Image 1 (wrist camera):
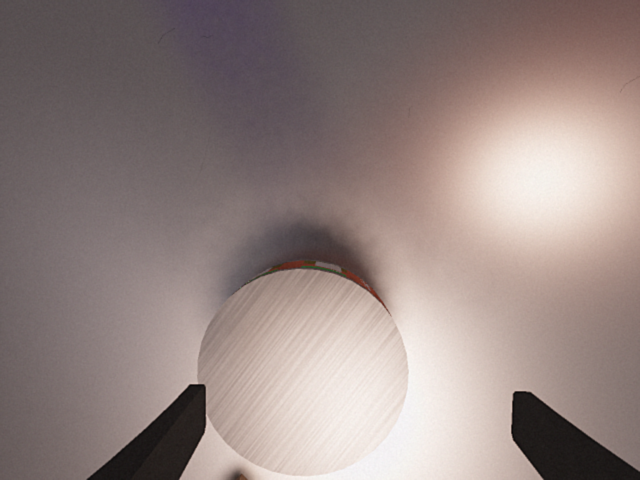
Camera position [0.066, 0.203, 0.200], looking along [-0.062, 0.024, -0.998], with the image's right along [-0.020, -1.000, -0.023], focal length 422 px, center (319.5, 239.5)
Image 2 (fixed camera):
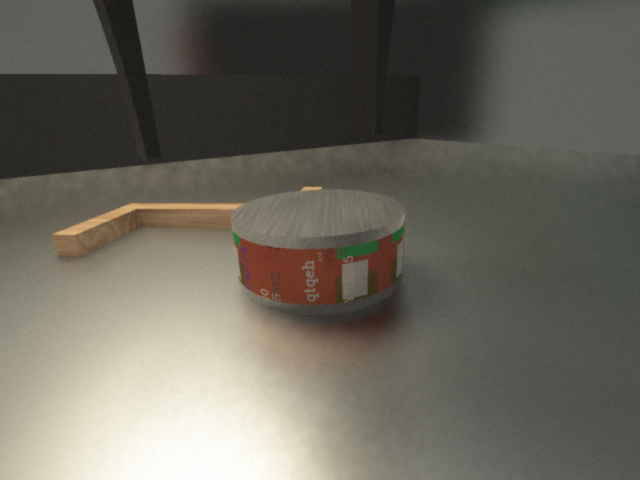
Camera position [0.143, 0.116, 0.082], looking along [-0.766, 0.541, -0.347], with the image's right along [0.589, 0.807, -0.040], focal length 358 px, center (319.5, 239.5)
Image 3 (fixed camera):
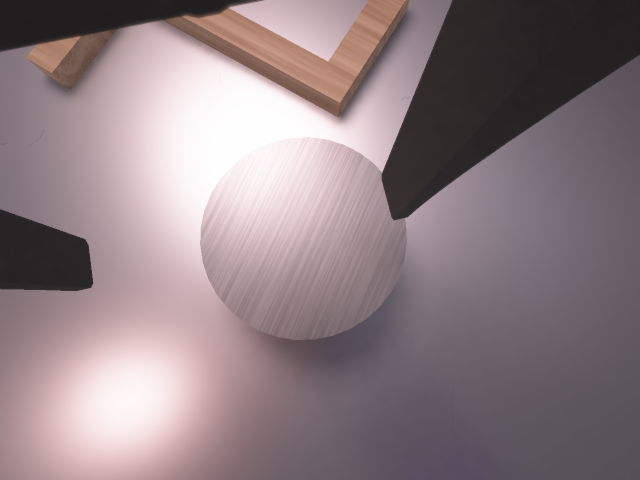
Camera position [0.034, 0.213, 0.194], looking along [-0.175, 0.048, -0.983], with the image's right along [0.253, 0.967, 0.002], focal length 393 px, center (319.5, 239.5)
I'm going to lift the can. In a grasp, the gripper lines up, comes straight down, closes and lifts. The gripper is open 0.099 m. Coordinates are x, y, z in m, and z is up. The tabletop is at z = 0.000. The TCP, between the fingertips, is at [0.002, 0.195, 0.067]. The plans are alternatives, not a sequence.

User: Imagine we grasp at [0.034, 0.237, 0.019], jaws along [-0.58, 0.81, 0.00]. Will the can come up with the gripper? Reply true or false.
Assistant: false

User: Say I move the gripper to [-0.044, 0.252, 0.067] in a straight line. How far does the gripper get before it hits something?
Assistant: All the way

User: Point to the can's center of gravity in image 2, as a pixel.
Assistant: [319, 240]

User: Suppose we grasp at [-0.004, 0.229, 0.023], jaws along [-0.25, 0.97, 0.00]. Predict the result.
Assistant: A finger hits the can on the way in.

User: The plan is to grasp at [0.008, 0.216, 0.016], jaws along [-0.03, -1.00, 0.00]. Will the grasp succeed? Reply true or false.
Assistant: true

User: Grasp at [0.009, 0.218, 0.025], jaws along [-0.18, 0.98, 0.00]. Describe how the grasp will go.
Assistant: It's held firmly, and lifts cleanly.

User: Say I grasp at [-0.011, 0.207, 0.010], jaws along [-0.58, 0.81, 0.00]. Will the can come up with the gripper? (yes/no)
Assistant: yes

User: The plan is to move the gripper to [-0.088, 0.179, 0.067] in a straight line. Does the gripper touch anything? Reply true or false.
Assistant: false

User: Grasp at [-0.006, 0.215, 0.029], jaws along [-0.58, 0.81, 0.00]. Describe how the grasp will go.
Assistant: It's held firmly, and lifts cleanly.

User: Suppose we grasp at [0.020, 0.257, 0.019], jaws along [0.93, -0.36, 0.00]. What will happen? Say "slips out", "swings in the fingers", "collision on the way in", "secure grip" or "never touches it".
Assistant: slips out

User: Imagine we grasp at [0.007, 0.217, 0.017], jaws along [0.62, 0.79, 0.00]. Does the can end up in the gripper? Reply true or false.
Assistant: true

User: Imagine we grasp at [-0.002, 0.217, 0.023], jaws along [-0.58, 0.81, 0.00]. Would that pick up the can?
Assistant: Yes

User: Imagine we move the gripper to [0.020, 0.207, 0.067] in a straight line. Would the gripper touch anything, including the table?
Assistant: No.
